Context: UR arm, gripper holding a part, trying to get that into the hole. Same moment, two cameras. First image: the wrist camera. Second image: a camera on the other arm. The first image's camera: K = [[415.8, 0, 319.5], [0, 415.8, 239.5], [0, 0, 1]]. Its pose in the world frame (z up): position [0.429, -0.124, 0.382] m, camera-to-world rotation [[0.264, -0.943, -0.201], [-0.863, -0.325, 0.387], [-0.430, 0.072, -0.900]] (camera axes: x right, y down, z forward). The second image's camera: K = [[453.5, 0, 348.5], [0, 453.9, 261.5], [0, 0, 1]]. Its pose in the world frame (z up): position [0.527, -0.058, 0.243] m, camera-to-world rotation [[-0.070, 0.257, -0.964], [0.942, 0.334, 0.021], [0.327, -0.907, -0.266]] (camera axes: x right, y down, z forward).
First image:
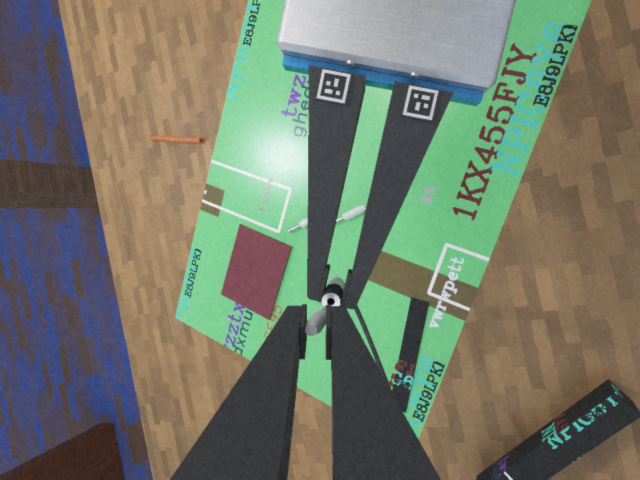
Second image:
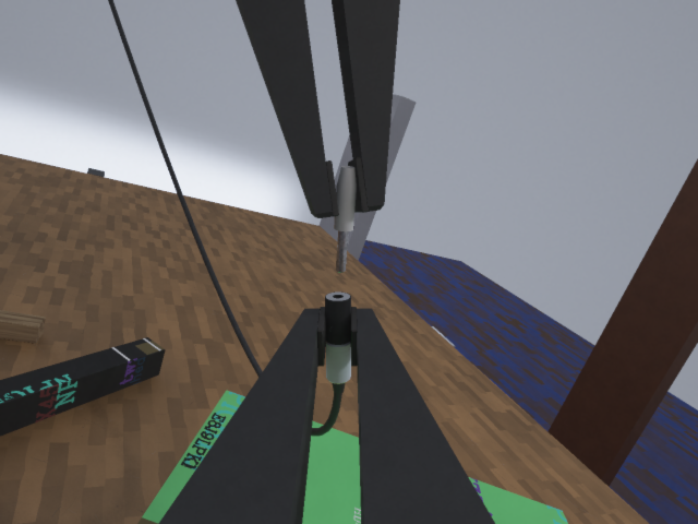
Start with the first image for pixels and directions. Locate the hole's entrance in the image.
(330, 301)
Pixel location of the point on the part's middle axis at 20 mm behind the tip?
(320, 318)
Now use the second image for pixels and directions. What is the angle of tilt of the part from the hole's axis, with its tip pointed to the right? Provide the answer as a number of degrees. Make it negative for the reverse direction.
-4.2
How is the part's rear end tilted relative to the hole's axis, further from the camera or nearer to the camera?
Nearer
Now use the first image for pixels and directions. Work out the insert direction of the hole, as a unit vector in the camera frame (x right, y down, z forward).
[0.12, -0.14, 0.98]
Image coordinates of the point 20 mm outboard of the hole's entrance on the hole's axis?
(327, 313)
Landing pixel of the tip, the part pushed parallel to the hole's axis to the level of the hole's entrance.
(328, 303)
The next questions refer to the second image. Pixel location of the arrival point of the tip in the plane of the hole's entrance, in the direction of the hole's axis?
(340, 295)
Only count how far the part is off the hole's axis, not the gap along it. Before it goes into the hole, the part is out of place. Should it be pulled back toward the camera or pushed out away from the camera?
Pulled back
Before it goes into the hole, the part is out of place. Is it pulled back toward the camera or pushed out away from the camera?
Pushed out
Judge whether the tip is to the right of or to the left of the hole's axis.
Right
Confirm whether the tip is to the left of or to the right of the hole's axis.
Right
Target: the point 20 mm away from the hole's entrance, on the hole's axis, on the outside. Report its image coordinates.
(337, 248)
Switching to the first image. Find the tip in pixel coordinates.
(326, 308)
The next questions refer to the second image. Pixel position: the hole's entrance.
(338, 296)
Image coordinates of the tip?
(340, 271)
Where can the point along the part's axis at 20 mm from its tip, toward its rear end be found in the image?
(343, 223)
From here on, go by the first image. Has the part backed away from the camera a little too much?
Yes
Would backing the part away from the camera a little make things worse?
Yes
